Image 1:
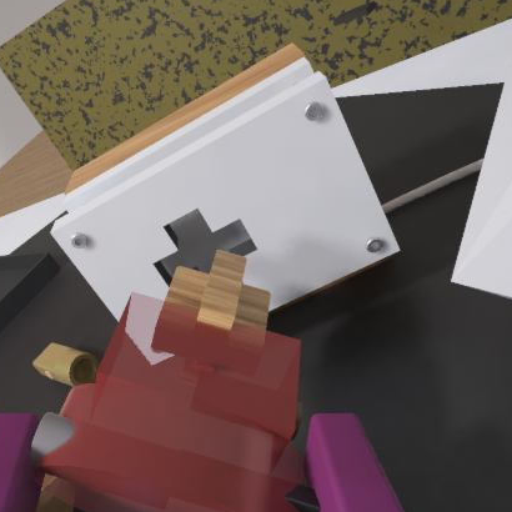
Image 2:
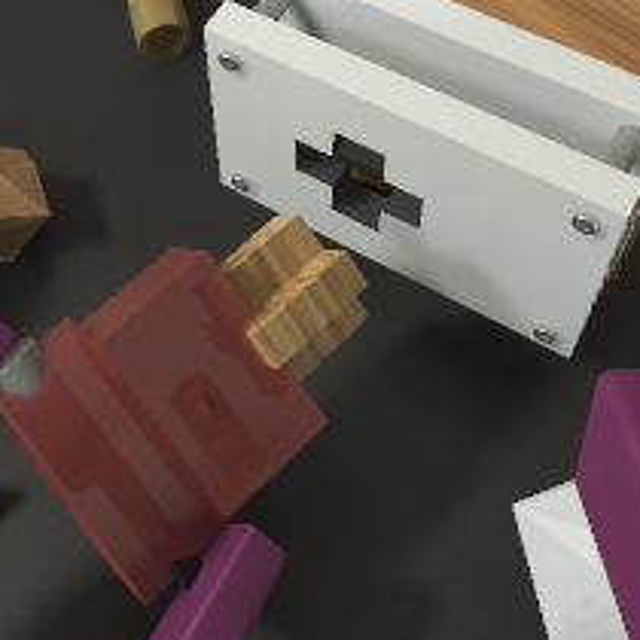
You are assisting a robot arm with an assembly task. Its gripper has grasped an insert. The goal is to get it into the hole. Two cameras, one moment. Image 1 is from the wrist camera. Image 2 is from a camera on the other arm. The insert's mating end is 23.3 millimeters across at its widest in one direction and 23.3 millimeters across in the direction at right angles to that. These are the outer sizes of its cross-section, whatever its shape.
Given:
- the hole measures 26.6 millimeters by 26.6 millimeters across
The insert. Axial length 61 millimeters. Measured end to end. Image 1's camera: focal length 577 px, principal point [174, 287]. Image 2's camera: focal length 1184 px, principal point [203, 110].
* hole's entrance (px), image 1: [204, 256]
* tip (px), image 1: [220, 288]
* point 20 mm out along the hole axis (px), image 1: [208, 295]
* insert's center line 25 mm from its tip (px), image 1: [202, 360]
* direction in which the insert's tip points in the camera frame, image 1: [0.21, -0.61, 0.77]
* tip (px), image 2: [324, 263]
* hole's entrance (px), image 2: [356, 183]
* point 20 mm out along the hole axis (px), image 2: [303, 265]
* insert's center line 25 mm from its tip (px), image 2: [224, 354]
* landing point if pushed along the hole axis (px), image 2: [369, 194]
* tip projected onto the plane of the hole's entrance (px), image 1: [216, 256]
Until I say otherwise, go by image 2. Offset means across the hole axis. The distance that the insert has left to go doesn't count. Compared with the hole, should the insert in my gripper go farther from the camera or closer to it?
It should go closer to the camera.
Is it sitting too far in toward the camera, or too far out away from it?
Too far out away from it
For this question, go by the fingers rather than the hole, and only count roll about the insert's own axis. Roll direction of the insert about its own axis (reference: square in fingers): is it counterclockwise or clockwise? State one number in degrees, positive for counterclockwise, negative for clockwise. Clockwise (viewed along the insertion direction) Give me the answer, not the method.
-11
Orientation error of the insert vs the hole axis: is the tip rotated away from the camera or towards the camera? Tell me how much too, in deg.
4 degrees towards
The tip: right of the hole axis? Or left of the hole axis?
right
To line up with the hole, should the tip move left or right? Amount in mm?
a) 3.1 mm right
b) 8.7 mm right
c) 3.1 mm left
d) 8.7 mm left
c
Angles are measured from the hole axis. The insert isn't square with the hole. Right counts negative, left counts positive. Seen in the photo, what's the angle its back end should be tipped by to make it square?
-14°
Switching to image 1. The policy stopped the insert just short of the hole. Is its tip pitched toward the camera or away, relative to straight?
Its tip is pitched toward the camera.
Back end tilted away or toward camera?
away
